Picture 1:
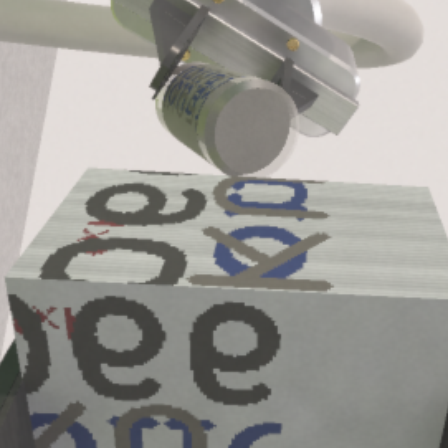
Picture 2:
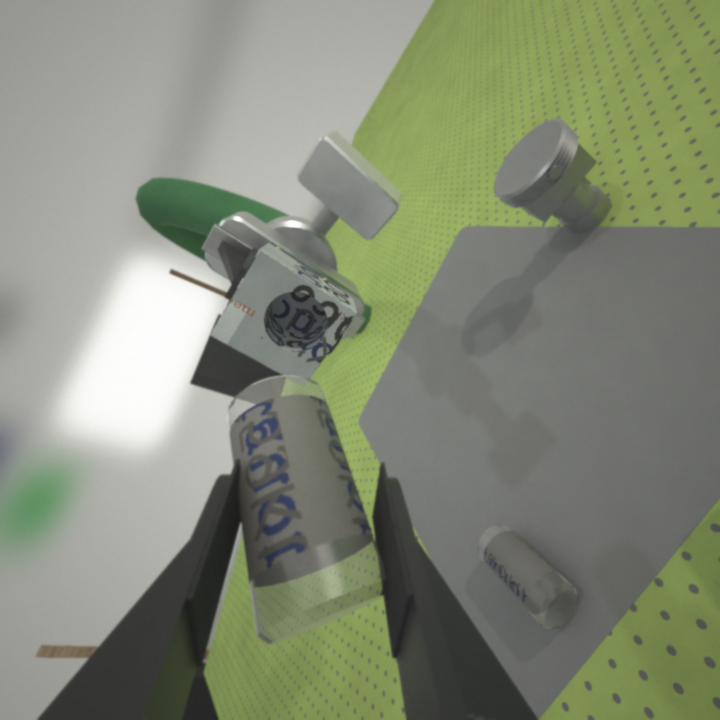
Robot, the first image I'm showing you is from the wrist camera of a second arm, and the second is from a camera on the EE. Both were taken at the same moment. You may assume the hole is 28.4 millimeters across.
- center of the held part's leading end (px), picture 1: (257, 132)
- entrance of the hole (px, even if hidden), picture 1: (229, 280)
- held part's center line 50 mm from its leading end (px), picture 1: (197, 103)
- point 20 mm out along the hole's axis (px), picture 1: (242, 212)
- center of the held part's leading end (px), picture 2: (276, 400)
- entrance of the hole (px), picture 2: (296, 322)
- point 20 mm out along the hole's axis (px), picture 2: (292, 338)
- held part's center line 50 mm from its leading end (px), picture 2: (324, 600)
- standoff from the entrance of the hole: 63 mm
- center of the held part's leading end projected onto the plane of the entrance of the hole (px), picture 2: (294, 328)
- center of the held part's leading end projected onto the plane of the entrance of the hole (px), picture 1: (223, 293)

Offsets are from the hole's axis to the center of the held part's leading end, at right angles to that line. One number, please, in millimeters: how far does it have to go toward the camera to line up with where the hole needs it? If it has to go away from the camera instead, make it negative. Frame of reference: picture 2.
+3 mm

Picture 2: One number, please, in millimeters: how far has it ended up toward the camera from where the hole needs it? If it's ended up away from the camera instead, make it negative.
-3 mm

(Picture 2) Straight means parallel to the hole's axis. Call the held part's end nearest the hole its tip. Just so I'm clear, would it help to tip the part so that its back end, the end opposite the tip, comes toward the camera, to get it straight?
Yes

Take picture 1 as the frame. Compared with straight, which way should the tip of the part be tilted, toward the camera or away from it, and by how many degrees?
Away from the camera, 18°

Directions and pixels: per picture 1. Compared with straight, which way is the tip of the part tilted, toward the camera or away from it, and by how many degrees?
Toward the camera, 18°
